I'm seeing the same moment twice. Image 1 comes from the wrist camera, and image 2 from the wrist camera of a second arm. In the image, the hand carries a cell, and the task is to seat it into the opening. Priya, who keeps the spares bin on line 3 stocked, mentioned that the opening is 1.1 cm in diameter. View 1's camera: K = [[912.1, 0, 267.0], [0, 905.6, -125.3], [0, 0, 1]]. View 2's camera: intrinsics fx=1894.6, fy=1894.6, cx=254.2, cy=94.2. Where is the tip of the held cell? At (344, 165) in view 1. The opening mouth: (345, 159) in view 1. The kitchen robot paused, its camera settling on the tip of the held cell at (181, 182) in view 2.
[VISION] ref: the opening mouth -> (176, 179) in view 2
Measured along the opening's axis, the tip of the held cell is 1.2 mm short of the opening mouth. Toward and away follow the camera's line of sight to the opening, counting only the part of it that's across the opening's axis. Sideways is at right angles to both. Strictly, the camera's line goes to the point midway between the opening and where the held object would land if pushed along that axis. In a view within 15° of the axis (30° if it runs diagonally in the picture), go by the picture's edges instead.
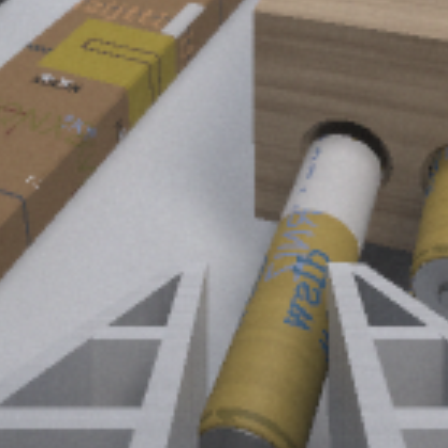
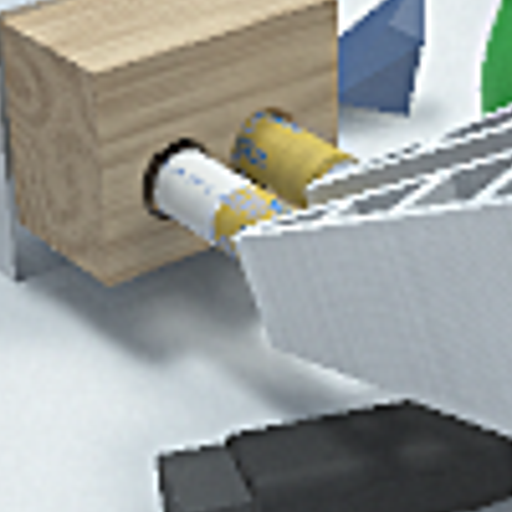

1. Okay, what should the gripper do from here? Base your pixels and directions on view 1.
It's lined up and straight, so slide it straight in.
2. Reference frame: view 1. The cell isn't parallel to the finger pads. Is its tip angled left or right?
Right
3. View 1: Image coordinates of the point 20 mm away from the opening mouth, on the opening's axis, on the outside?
(309, 266)
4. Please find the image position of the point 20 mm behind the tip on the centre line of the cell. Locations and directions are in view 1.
(307, 274)
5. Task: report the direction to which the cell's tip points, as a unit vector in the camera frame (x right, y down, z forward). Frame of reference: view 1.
[0.29, -0.36, 0.89]
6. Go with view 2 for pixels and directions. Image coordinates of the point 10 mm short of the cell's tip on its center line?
(220, 206)
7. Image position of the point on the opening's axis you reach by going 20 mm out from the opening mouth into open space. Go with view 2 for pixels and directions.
(257, 228)
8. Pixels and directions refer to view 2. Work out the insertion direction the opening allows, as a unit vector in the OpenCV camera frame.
[-0.61, -0.32, 0.73]
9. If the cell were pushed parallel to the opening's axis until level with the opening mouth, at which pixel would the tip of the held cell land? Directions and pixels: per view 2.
(177, 179)
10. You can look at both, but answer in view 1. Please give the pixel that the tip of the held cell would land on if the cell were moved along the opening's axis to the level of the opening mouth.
(346, 159)
